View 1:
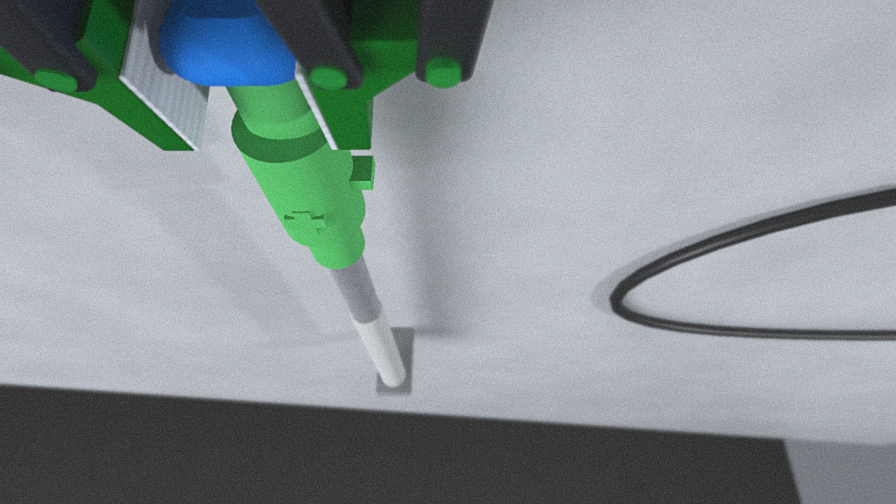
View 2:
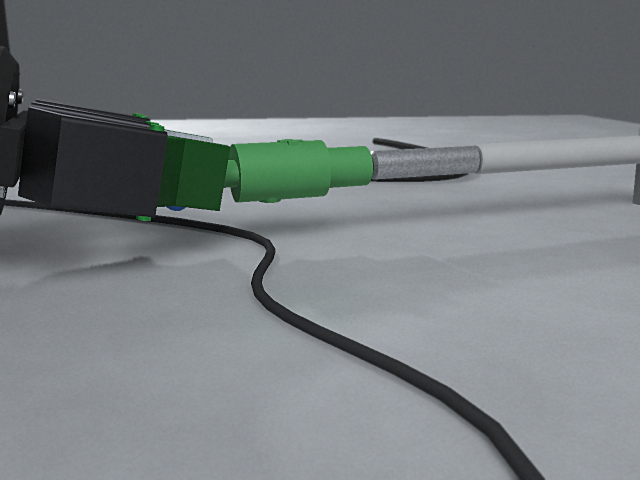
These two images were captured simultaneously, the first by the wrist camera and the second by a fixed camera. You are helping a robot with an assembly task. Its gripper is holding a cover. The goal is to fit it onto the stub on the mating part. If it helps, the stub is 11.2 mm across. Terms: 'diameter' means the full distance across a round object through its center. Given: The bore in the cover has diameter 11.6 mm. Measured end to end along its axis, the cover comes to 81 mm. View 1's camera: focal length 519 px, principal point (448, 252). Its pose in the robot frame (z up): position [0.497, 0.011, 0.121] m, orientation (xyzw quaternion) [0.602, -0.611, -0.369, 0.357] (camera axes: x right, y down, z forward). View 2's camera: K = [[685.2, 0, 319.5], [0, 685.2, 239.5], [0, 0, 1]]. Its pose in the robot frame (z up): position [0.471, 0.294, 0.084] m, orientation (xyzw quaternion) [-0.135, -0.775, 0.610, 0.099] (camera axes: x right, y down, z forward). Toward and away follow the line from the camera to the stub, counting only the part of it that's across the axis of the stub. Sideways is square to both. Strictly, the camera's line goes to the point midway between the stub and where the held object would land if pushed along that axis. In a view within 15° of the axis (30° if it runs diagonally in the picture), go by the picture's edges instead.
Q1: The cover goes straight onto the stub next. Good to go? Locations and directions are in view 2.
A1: Yes. It's lined up and straight, so push it straight on.
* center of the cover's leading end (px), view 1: (338, 245)
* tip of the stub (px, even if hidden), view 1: (340, 248)
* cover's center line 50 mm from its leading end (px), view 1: (288, 128)
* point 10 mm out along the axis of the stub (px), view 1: (332, 231)
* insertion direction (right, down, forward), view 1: [0.02, 0.47, 0.88]
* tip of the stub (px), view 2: (369, 165)
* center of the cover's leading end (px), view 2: (365, 165)
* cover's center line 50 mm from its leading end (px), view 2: (240, 173)
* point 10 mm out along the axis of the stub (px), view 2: (346, 166)
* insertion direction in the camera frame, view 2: [0.94, -0.09, 0.32]
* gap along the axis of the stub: 2 mm
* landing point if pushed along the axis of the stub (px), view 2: (369, 165)
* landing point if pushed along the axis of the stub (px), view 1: (340, 248)
